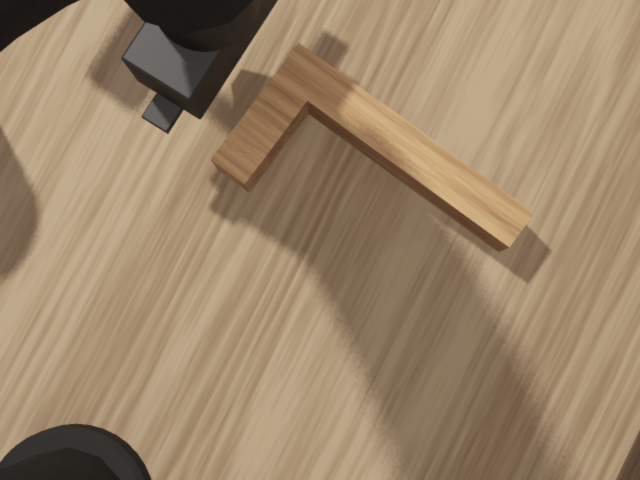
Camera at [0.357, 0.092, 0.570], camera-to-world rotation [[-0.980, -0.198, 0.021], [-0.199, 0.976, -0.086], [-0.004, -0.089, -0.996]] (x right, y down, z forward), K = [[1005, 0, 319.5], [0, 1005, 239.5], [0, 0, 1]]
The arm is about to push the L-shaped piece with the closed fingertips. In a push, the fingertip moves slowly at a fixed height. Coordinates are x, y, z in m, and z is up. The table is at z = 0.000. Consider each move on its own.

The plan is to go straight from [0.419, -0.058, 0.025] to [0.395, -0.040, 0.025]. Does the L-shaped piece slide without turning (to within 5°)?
Yes.

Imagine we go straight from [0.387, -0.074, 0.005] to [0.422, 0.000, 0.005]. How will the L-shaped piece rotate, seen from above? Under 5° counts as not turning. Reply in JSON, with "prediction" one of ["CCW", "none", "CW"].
{"prediction": "CCW"}

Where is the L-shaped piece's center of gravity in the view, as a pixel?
[363, 146]

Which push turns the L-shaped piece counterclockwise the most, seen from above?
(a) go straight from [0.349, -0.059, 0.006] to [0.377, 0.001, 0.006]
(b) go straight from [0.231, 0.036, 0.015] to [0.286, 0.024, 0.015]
(a)

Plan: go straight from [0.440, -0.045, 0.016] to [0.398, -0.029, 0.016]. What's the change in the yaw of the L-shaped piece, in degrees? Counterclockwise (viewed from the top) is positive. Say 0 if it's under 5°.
0

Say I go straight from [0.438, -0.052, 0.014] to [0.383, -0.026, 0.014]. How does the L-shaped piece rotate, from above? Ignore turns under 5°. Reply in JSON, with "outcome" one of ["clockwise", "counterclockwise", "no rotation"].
{"outcome": "no rotation"}

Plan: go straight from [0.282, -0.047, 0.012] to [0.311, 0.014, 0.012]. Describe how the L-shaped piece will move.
It slides, and turns clockwise by about 20° (seen from above).

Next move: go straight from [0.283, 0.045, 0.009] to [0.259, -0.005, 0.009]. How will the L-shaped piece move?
It slides, and turns counterclockwise by about 20° (seen from above).
